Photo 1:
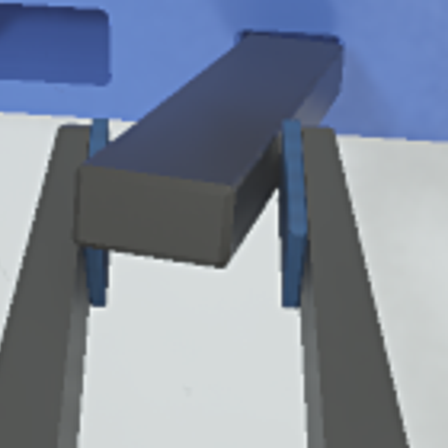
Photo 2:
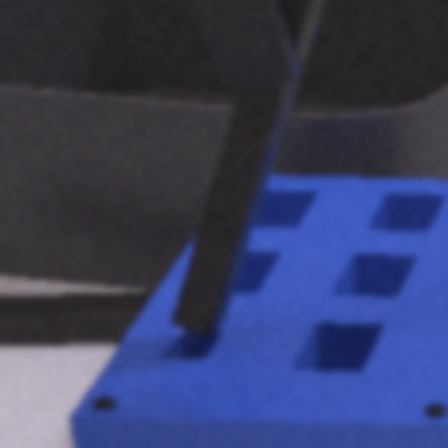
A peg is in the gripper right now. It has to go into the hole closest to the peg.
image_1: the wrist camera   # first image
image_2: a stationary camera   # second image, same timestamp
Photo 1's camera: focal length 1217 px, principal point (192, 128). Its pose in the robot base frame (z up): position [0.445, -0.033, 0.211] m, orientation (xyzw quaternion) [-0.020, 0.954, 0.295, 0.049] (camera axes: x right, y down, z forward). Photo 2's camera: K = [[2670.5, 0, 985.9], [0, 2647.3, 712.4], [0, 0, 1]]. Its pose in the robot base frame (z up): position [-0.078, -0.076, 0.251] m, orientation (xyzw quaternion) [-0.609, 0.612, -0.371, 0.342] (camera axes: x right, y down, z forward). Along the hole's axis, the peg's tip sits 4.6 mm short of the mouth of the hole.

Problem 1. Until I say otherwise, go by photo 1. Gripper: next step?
Tilt the peg's back end 9 degrees right and 20 degrees away from the camera, pivoting on its leading end. Shift the peg 0.9 mm left and 2.1 mm away from the camera. Then push it straight in.
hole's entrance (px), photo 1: (288, 59)
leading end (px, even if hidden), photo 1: (293, 64)
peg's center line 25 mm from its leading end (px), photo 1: (264, 96)
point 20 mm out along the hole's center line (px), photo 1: (282, 128)
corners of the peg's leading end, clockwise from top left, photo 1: (252, 38), (339, 48), (335, 90), (248, 79)
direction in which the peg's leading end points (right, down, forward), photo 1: [0.25, -0.23, 0.94]
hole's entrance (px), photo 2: (190, 343)
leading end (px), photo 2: (197, 324)
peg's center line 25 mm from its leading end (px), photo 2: (231, 212)
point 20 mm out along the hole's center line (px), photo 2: (179, 251)
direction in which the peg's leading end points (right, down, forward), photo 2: [-0.37, 0.88, 0.31]
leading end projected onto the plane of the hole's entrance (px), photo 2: (199, 345)
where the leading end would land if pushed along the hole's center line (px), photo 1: (294, 49)

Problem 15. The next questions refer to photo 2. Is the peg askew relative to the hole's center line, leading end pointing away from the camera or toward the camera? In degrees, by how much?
3 degrees toward

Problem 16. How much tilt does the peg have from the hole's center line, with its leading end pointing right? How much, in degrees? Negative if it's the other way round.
-22

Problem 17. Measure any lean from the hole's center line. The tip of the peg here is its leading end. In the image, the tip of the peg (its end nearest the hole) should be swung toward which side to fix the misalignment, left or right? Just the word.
right
